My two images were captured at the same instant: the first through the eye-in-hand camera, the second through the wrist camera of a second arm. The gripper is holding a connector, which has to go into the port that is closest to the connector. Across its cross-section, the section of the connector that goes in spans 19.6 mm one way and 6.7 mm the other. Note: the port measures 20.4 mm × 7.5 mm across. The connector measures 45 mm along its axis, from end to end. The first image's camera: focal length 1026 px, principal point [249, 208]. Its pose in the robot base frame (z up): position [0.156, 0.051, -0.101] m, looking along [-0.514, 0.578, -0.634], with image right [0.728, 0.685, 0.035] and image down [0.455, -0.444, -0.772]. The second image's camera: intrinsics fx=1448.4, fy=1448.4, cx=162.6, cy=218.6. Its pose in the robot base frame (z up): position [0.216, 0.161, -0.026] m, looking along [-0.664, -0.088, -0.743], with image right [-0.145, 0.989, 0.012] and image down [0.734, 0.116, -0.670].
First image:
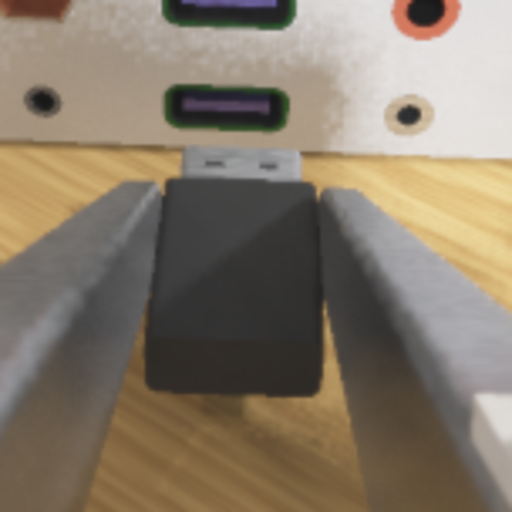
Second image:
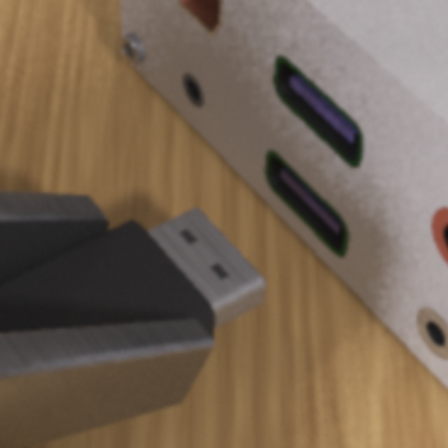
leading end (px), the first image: [241, 162]
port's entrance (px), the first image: [226, 108]
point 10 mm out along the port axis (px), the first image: [224, 140]
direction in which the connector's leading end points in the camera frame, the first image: [0.02, -0.63, 0.77]
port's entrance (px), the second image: [305, 203]
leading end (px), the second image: [229, 254]
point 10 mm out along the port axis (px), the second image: [257, 227]
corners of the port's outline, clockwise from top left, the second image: [270, 151], [346, 226], [341, 256], [267, 181]
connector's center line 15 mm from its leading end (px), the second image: [151, 293]
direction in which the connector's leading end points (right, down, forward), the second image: [0.83, -0.41, 0.38]
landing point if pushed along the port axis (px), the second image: [318, 208]
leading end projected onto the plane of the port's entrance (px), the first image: [243, 102]

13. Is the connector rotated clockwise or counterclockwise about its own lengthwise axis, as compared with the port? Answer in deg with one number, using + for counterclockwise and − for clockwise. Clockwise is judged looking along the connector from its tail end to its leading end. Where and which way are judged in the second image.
0

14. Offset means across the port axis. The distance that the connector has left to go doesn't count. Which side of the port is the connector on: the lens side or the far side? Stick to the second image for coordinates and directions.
the lens side

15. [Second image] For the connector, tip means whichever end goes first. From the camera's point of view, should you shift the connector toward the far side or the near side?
The far side

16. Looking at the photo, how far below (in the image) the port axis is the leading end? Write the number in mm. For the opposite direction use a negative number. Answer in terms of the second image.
+1.8

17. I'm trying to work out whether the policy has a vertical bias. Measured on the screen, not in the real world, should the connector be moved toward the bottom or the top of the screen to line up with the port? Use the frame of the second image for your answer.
Top

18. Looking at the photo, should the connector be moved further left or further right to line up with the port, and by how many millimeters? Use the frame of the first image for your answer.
Further left, 3.1 mm

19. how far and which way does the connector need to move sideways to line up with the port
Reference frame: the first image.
3.1 mm left

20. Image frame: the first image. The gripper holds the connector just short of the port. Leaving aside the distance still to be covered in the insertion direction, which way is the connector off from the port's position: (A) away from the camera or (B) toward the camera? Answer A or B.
B

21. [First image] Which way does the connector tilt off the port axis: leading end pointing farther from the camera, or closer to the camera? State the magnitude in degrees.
0°
